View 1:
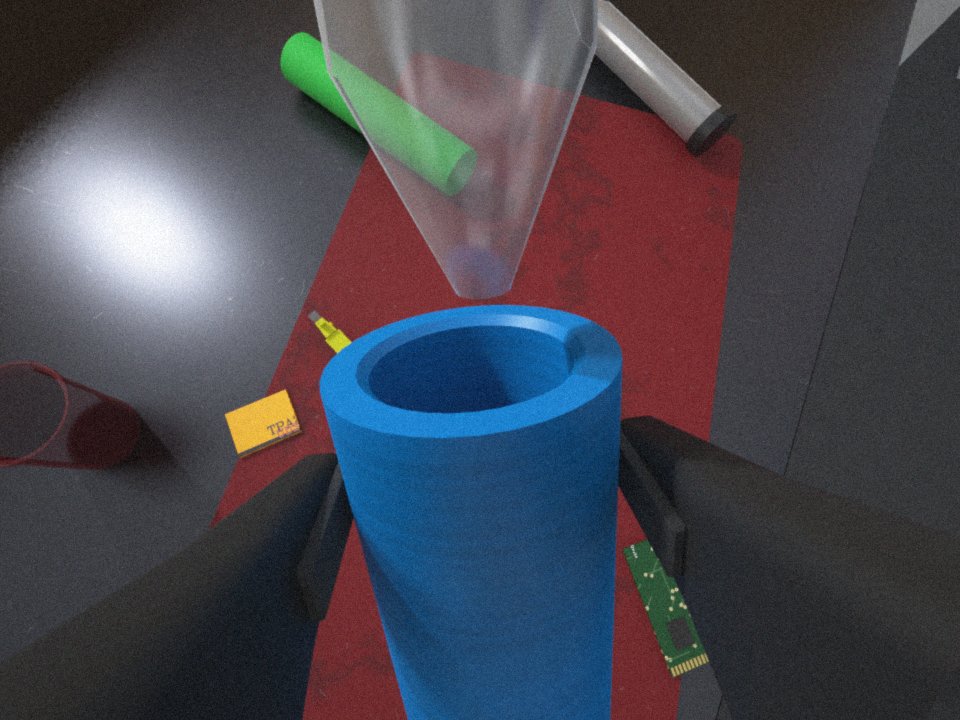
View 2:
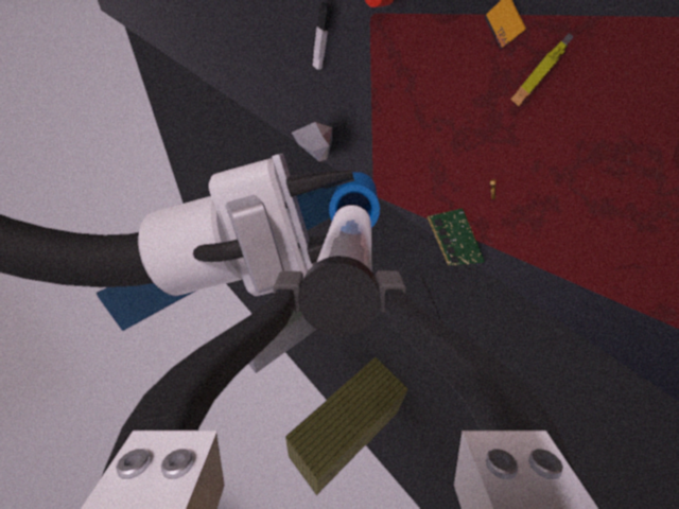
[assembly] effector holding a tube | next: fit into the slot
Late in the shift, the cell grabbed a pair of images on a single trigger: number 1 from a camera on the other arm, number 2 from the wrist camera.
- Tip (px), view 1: x=483, y=290
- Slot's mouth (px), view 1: x=469, y=353
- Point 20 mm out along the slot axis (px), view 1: x=452, y=197
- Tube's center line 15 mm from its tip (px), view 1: x=471, y=158
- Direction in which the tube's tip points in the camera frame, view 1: [0.09, 0.90, 0.43]
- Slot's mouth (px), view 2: x=354, y=210
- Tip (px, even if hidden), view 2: x=353, y=216
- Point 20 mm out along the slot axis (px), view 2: x=353, y=216
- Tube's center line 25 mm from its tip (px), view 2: x=351, y=224
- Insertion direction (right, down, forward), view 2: [0.07, -0.33, 0.94]
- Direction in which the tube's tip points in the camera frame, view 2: [0.08, -0.34, 0.94]
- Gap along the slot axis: 0.009 m
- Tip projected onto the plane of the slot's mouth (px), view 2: x=353, y=213
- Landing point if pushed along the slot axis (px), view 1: x=489, y=355
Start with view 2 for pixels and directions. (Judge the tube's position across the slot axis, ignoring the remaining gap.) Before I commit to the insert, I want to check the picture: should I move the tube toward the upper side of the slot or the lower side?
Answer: Move it toward the upper side in the picture.
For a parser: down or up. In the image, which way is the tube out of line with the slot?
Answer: down
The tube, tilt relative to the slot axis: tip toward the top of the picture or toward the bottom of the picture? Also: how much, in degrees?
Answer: 0°
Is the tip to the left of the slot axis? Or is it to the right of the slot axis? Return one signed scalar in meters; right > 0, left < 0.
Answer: -0.001
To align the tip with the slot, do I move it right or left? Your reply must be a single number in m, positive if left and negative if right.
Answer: -0.001
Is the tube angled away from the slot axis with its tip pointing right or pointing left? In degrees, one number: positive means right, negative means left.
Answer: +1
